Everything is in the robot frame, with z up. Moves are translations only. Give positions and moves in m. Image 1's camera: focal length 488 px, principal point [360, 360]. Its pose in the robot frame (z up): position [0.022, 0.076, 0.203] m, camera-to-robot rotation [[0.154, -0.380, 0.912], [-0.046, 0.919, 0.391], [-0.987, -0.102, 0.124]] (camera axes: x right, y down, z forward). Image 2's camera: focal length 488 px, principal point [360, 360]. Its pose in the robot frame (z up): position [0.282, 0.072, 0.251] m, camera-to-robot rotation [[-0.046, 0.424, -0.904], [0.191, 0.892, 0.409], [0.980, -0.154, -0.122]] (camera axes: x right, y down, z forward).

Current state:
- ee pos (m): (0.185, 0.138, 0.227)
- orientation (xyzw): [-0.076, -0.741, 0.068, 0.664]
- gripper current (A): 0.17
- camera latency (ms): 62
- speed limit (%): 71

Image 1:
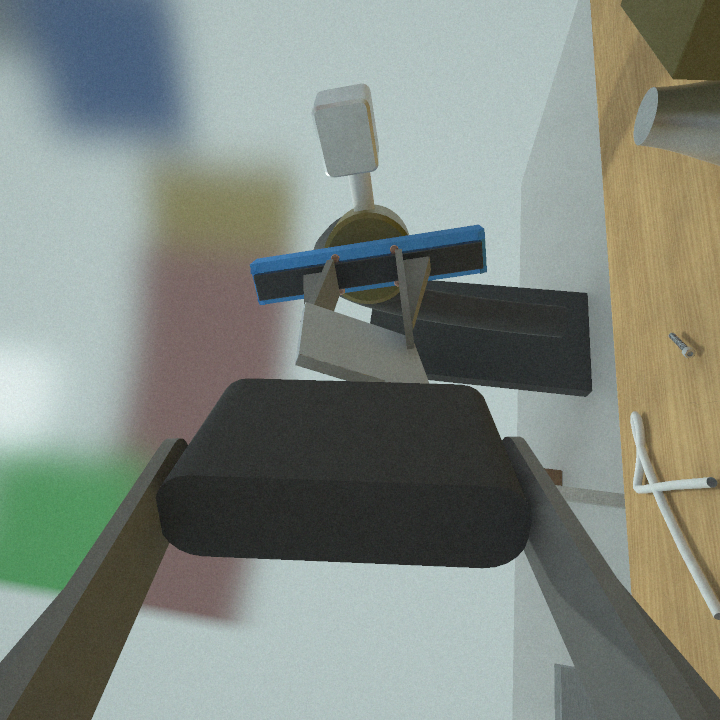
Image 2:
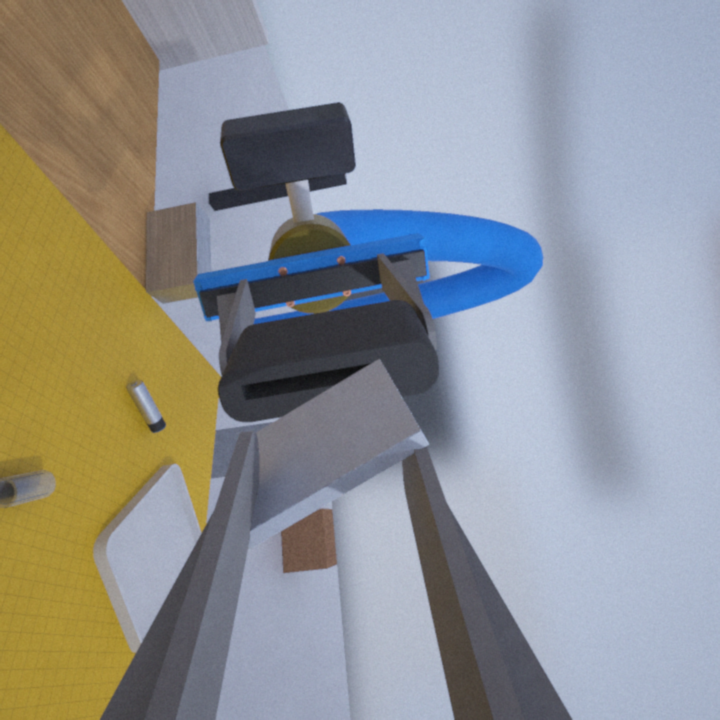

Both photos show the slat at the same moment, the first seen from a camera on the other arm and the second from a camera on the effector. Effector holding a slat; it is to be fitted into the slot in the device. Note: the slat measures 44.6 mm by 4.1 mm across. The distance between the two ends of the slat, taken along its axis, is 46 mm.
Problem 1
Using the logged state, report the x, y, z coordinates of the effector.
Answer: (0.185, 0.138, 0.227)
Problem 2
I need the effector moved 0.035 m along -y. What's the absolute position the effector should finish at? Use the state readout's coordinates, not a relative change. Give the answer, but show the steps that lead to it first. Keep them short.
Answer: Now at (0.185, 0.138, 0.227)
Move by (0.000, -0.035, 0.000)
x: 0.185 + 0.000 = 0.185
y: 0.138 - 0.035 = 0.103
z: 0.227 + 0.000 = 0.227
Answer: (0.185, 0.103, 0.227)
